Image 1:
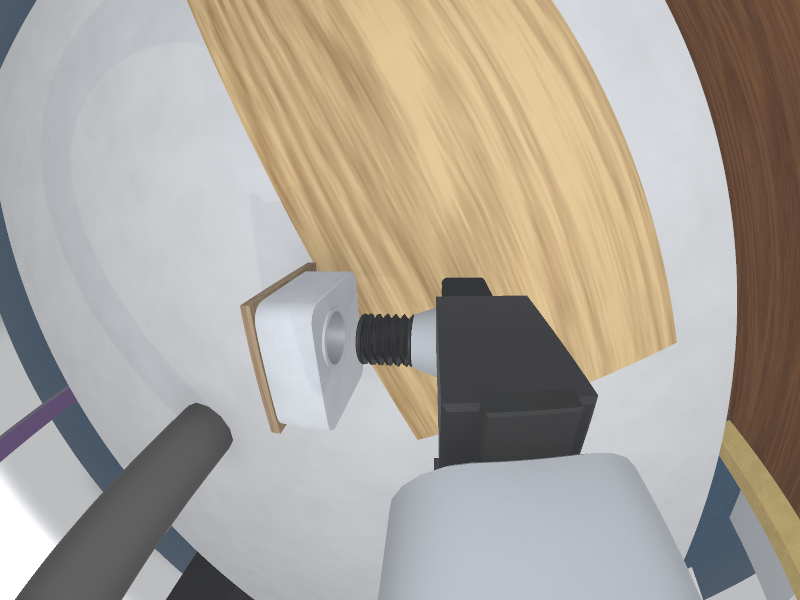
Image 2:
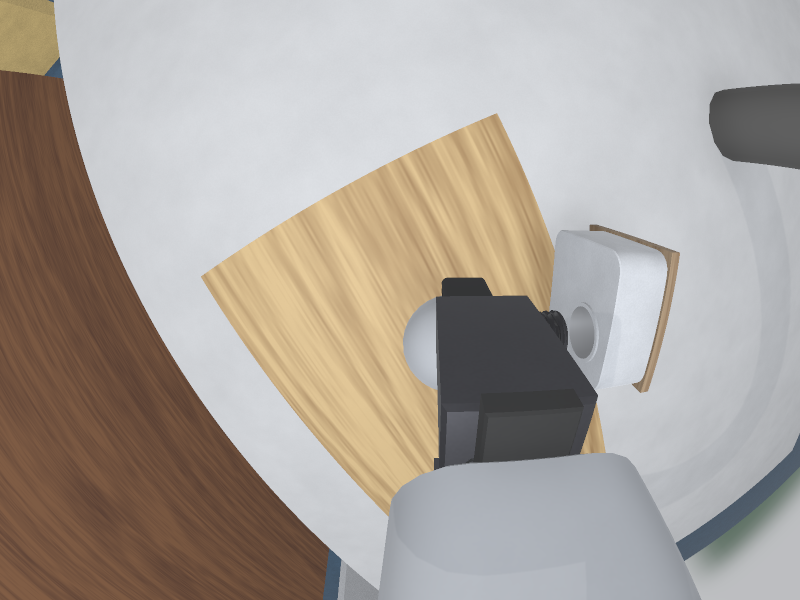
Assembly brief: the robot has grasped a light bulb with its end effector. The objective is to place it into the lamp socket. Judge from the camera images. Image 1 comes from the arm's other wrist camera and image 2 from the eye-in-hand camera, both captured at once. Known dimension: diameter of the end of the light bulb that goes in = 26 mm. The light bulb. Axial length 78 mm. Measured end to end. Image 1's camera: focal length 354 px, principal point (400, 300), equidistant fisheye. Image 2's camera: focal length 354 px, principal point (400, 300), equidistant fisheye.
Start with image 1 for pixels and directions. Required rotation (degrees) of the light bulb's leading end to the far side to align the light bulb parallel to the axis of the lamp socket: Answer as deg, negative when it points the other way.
-0.2
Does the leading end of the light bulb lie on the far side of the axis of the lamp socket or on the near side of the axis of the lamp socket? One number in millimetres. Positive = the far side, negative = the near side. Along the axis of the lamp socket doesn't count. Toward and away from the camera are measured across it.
-0.2
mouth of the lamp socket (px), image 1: (336, 338)
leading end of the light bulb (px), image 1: (362, 338)
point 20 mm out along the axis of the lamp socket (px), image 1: (374, 340)
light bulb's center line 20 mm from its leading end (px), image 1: (402, 340)
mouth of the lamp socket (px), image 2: (581, 332)
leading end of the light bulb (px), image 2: (557, 335)
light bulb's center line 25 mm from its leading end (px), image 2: (511, 339)
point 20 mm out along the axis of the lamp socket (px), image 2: (547, 335)
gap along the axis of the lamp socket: 14.0 mm
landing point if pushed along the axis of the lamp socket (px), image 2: (581, 333)
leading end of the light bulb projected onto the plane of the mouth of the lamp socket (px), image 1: (336, 337)
